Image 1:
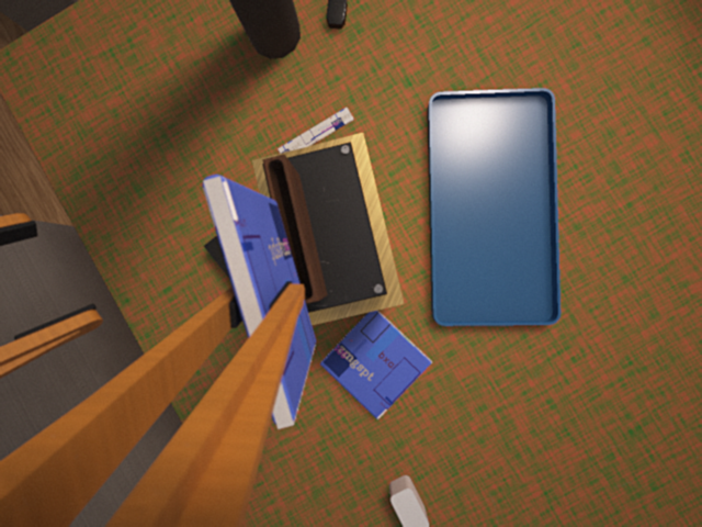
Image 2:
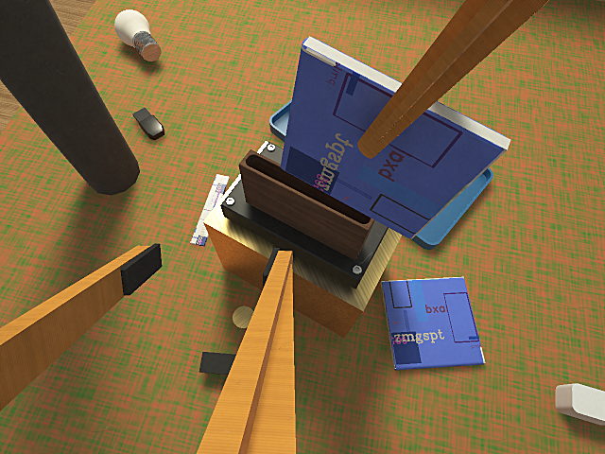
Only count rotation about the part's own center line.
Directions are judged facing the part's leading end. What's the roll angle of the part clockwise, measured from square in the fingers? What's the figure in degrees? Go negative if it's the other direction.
17

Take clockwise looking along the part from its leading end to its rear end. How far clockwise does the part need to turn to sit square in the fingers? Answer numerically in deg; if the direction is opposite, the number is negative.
-17

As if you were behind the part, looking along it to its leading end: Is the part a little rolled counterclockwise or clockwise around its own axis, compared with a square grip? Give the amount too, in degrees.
17° counterclockwise

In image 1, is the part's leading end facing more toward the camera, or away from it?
away

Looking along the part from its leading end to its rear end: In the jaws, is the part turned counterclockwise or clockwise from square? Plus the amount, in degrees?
17° clockwise

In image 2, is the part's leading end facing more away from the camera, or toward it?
away
